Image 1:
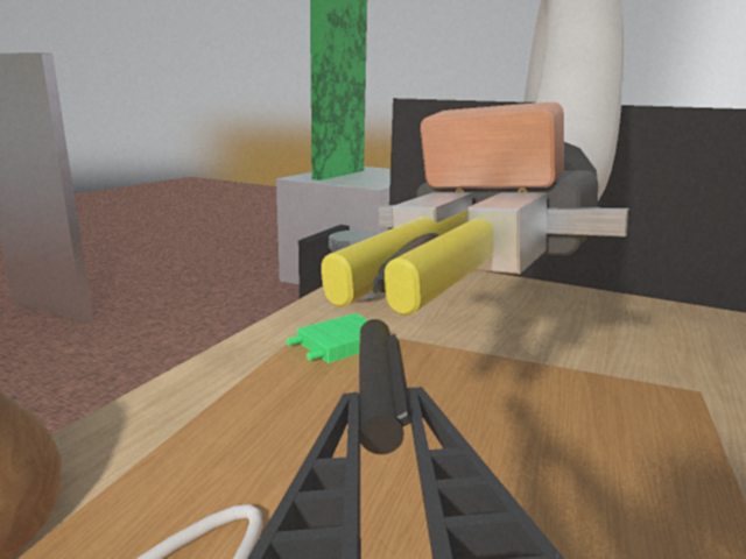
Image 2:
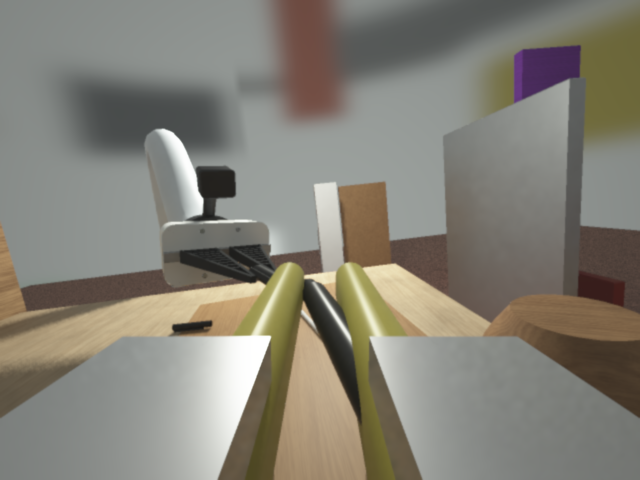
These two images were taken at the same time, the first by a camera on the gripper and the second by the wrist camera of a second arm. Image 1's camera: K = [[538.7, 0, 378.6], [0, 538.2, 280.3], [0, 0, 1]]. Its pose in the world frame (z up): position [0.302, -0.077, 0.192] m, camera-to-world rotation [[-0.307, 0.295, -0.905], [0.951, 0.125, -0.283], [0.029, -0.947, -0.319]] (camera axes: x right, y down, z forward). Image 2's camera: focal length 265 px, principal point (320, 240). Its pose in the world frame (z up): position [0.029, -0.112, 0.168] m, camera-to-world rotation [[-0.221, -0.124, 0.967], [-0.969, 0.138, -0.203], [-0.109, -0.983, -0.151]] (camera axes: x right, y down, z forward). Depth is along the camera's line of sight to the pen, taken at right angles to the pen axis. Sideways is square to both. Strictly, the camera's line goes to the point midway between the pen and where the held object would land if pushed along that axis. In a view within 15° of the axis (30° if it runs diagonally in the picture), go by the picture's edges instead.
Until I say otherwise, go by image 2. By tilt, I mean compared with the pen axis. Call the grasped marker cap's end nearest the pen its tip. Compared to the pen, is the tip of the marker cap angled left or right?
Right.
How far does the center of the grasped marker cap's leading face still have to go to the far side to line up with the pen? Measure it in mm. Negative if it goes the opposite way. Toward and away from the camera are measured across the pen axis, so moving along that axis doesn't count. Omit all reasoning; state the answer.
-7.9
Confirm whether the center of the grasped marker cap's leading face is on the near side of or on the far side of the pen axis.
Far side
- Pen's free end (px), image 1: (375, 290)
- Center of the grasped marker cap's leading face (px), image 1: (374, 333)
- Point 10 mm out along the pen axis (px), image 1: (365, 300)
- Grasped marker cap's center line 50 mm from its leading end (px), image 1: (380, 420)
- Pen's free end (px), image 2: (306, 280)
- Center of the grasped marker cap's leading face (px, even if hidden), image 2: (296, 293)
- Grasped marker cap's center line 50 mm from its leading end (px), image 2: (261, 273)
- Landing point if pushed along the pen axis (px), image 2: (299, 302)
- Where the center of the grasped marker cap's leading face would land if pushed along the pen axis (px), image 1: (386, 319)
